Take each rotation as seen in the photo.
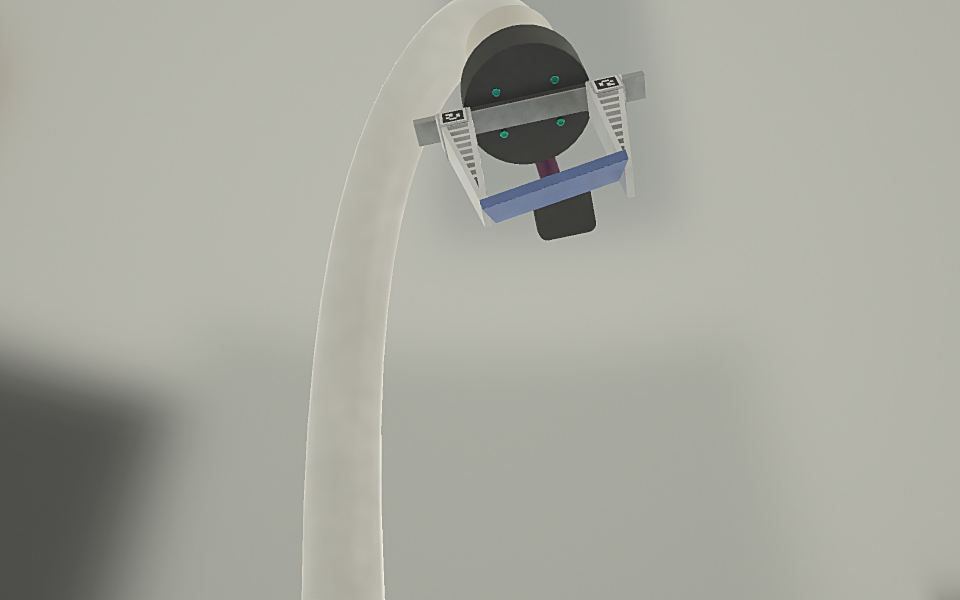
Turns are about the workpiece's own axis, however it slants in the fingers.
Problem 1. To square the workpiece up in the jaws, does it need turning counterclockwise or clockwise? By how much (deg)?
7 degrees clockwise
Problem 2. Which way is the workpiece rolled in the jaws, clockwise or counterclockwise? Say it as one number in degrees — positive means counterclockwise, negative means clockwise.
7
